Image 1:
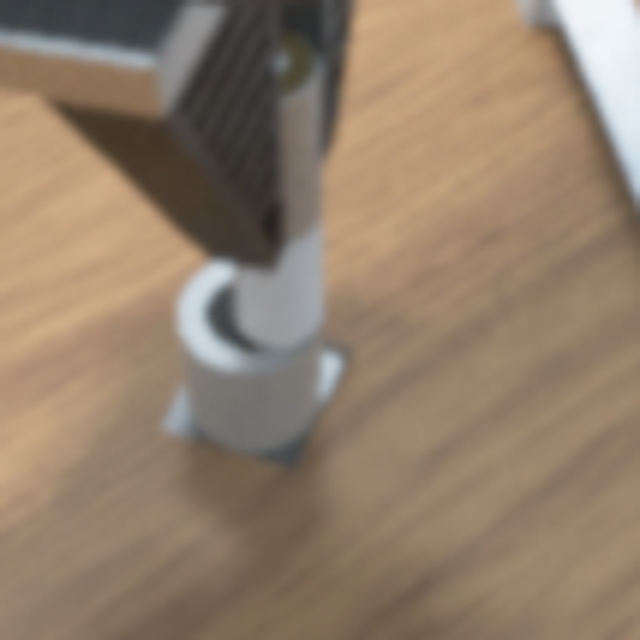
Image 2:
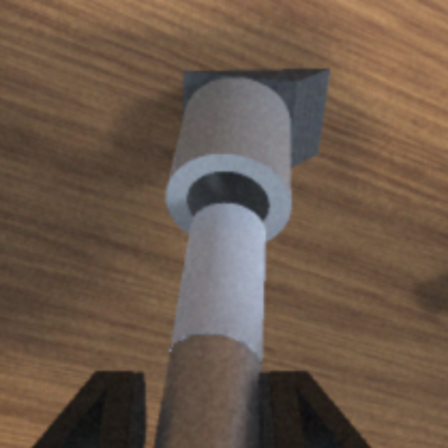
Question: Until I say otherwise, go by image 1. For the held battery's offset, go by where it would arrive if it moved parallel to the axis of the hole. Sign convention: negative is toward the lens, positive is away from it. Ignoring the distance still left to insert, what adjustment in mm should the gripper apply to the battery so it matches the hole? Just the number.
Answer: 1
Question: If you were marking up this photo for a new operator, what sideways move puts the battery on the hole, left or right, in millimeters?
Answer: Left, 4 mm
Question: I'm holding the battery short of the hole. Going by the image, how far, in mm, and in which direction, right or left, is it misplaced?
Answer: 4 mm, right
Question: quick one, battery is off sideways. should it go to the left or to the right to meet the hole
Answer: to the left
